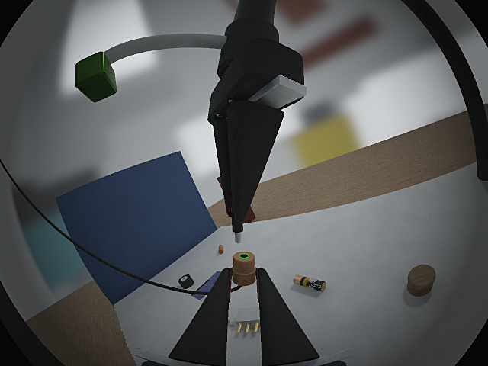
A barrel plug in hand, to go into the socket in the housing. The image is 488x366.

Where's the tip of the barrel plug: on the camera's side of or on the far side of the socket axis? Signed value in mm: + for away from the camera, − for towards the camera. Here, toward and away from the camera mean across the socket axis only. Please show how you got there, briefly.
Tip at (238, 242), socket at (243, 255)
Gap along the axis ≈ 7.8 mm
Pushed straight in, it lands at (238, 250)
Its miss has a component of 5.3 px away from the camera
Scale that way ≈ 0.54 px/mm
Offset = 5.3 / 0.54 = 9.8 mm
Answer: 9.8
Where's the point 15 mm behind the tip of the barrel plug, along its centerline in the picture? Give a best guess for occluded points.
(237, 226)
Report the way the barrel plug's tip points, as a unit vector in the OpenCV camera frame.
[0.04, 1.00, 0.09]
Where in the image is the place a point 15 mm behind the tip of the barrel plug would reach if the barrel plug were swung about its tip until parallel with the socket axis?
(238, 226)
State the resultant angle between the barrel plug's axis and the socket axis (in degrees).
2°
